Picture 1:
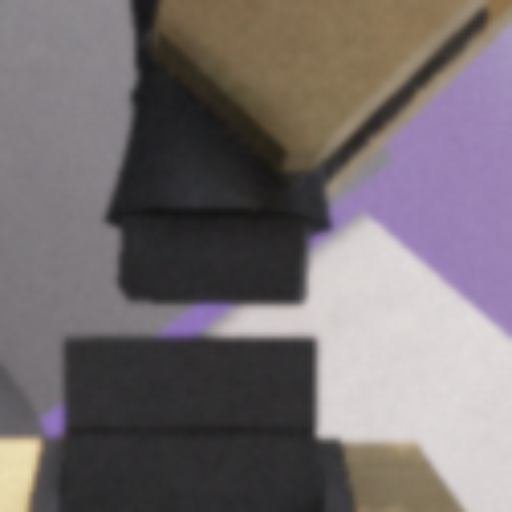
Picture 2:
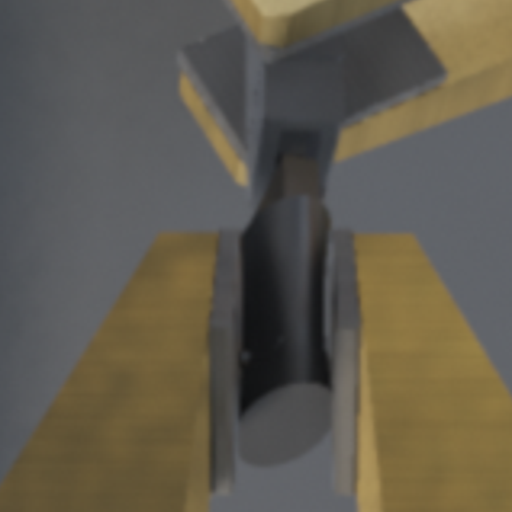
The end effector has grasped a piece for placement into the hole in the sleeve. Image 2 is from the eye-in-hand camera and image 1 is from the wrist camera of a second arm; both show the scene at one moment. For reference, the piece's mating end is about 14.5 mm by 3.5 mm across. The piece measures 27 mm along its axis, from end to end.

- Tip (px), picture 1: (211, 299)
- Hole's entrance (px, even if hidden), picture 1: (190, 346)
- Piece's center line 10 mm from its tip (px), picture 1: (220, 176)
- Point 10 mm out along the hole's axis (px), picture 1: (190, 220)
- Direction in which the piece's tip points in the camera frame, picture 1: [-0.08, 0.98, -0.18]
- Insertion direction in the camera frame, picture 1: [0.00, 0.98, -0.18]
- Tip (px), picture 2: (280, 194)
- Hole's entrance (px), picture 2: (294, 167)
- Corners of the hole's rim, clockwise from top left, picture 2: (281, 128), (323, 130), (305, 204), (266, 202)
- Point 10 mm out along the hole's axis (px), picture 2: (295, 252)
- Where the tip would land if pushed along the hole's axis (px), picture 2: (279, 159)
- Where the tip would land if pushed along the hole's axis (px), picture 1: (211, 351)

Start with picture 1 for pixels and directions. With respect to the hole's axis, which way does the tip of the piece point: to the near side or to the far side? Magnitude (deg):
1° to the near side

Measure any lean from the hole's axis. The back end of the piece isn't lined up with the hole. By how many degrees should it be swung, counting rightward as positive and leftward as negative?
-4°

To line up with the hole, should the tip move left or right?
Left

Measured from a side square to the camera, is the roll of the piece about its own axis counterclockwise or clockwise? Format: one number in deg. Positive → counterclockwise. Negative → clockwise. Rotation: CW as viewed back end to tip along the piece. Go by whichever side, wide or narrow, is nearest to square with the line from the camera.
-11

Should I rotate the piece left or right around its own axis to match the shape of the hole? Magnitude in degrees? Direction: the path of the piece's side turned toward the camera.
10° right

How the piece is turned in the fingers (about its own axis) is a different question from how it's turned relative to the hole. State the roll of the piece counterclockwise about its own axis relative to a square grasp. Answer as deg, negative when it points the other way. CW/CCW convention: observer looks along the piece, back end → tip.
-16

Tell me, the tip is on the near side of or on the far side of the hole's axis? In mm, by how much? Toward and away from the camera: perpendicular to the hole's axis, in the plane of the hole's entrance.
2 mm to the far side

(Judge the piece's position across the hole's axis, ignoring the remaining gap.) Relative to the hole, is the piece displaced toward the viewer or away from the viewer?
Away from the viewer
